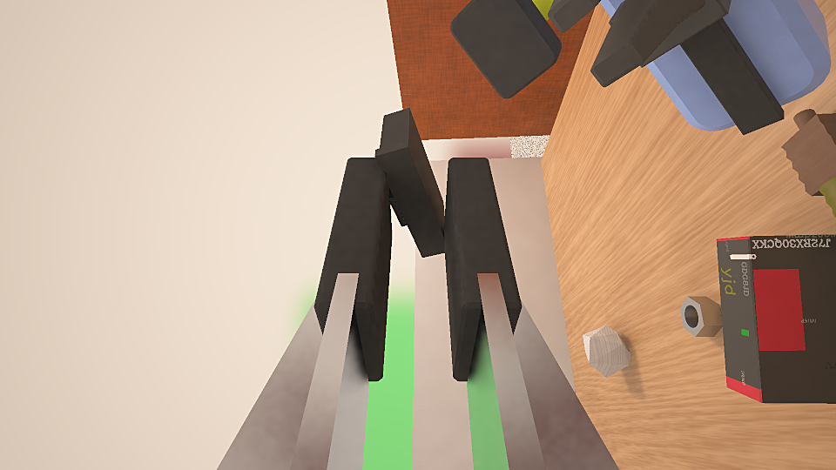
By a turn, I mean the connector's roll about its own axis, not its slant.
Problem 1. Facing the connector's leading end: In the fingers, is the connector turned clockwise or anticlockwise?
clockwise

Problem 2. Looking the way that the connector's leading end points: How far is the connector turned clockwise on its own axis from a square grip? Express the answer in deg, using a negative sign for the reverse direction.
-18.0

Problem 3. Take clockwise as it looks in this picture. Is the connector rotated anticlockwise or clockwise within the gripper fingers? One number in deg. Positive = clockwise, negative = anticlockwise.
-18.0
